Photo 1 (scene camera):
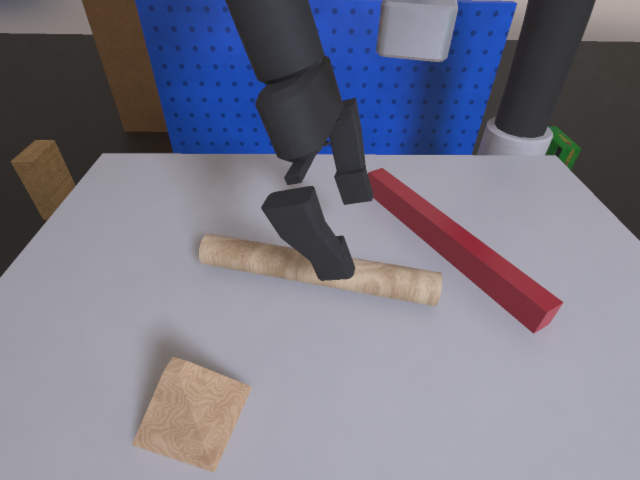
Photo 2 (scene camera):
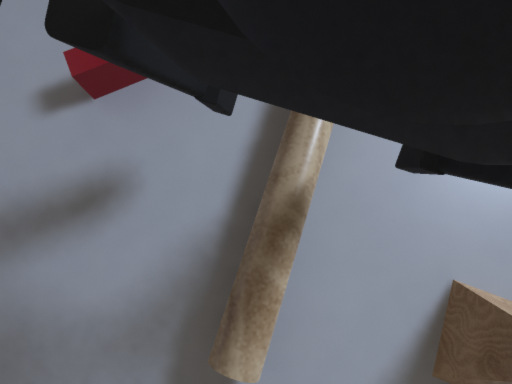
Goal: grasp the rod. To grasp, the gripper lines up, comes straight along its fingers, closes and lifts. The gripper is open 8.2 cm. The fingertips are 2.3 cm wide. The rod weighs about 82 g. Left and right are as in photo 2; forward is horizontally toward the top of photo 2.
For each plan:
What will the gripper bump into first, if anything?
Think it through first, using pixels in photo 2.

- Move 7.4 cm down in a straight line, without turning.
Path of the gripper's tip: (319, 115) to (299, 165)
Height above the table: 6.2 cm to -1.1 cm
After 5.9 cm, a finger hits the table at (358, 196).
Answer: The table
